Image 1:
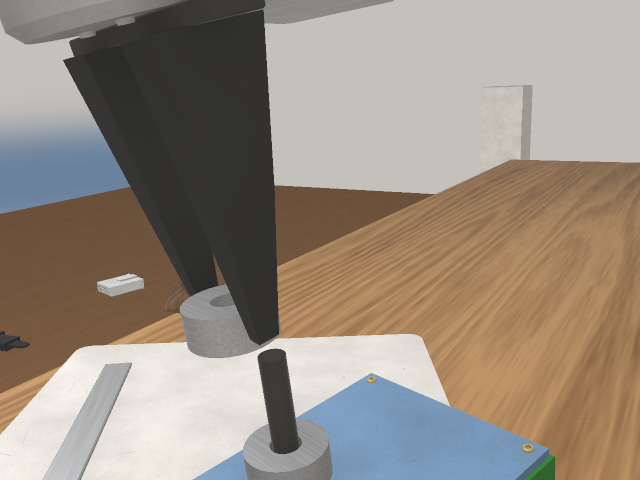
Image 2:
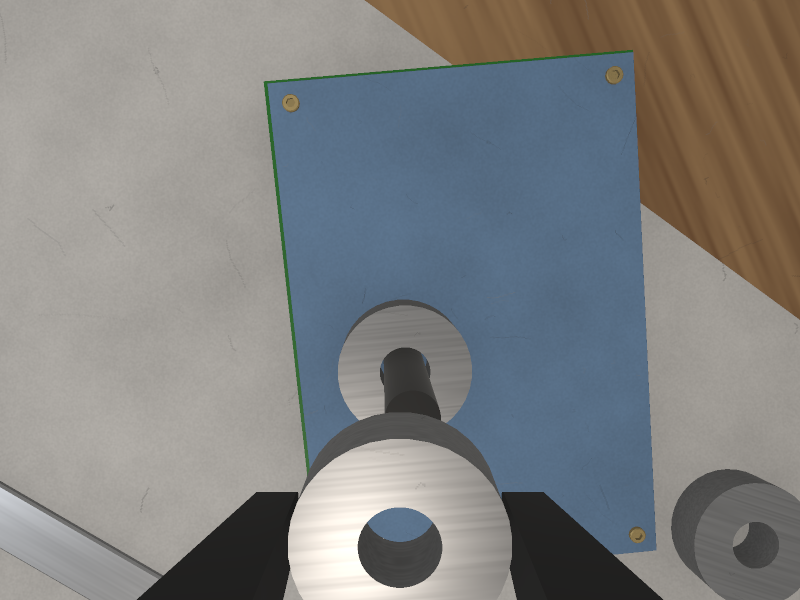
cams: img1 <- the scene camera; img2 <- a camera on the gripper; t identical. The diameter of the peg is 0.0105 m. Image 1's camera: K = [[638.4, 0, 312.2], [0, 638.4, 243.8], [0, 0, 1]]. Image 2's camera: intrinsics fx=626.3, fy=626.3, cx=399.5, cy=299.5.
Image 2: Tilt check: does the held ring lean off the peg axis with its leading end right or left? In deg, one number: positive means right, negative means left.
2
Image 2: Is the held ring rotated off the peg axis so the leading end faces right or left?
Right
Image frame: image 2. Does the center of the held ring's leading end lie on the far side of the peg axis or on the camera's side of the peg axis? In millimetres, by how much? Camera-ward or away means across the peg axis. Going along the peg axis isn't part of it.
12 mm to the far side
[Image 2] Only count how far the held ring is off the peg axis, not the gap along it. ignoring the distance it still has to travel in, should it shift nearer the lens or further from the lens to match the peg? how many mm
nearer the lens, 12 mm
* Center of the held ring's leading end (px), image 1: (234, 336)
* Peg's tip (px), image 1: (271, 355)
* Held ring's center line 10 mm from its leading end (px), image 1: (229, 310)
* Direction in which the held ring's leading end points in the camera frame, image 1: [0.14, 0.95, 0.29]
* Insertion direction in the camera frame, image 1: [0.12, 0.94, 0.31]
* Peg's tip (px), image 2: (412, 418)
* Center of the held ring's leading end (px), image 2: (399, 506)
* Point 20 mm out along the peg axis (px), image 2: (419, 456)
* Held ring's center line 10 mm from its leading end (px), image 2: (399, 535)
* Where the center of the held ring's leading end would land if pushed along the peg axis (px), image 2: (398, 479)
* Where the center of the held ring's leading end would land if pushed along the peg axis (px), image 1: (239, 365)
